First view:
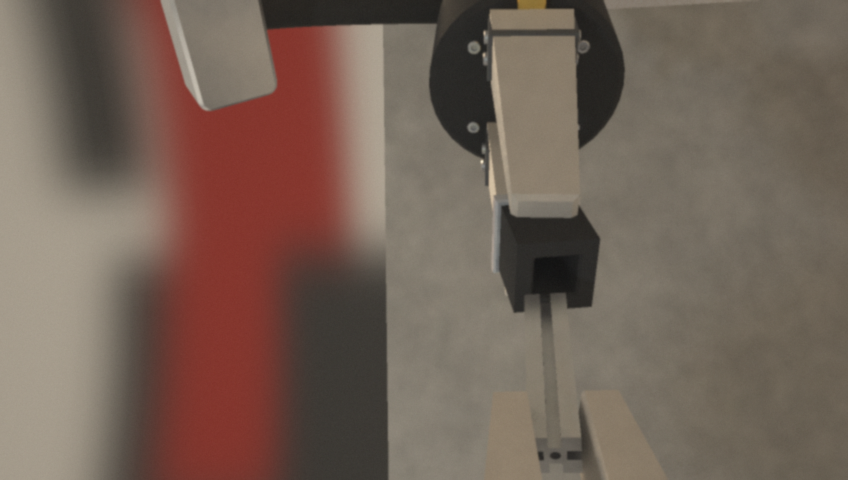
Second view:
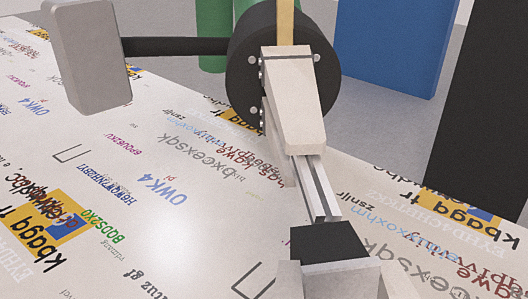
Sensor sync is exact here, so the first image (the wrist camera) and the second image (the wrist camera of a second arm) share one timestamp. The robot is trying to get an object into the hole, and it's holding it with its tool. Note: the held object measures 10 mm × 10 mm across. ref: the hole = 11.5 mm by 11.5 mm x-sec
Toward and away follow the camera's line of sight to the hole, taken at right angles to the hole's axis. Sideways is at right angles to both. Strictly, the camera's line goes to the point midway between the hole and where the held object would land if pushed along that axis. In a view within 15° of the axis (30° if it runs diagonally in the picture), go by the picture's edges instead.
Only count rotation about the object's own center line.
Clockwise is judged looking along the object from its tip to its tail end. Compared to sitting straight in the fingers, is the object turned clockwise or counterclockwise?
Clockwise
